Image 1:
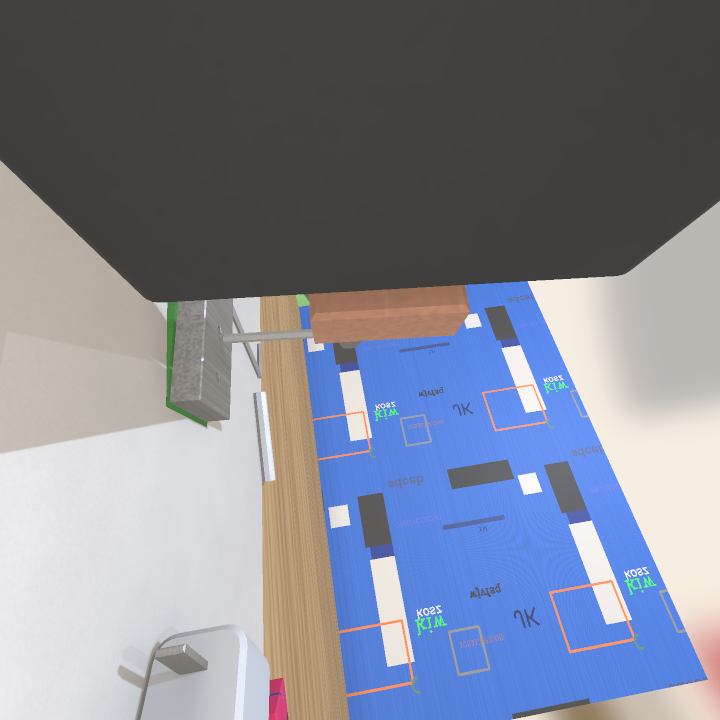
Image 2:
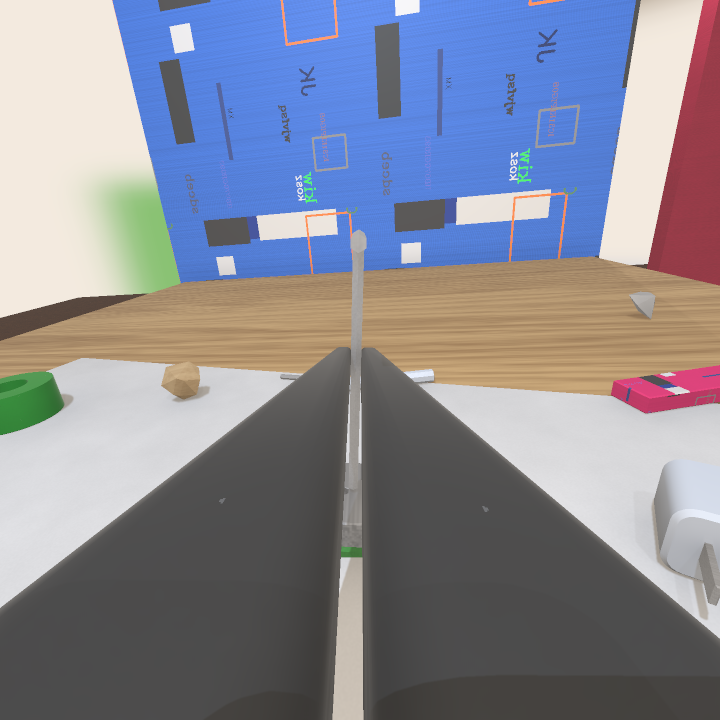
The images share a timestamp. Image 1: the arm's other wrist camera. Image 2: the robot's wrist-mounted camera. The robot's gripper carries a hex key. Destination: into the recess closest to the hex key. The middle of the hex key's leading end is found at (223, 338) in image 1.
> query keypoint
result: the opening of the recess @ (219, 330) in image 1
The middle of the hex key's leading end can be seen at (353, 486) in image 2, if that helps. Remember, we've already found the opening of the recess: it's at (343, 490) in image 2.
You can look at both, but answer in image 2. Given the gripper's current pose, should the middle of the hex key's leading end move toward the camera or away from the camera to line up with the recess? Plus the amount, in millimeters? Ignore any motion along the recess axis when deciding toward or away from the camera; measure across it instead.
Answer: 0.1 mm toward
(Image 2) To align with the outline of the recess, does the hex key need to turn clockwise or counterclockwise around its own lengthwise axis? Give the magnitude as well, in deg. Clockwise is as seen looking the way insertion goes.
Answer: Unclear from this view: probably between 10° clockwise and 24° counterclockwise. A closer look or another angle would help.
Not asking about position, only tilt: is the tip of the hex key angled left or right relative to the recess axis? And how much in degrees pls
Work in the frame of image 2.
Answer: 1° left
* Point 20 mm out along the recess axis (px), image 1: (270, 326)
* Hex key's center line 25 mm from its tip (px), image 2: (354, 426)
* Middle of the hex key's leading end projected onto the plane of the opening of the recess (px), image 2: (353, 490)
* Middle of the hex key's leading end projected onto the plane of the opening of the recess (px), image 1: (219, 339)
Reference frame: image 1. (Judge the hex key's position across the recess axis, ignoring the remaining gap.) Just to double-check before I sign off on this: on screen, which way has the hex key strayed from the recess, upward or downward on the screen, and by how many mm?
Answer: Downward, 3.3 mm
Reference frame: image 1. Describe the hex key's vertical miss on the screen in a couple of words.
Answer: Too far down
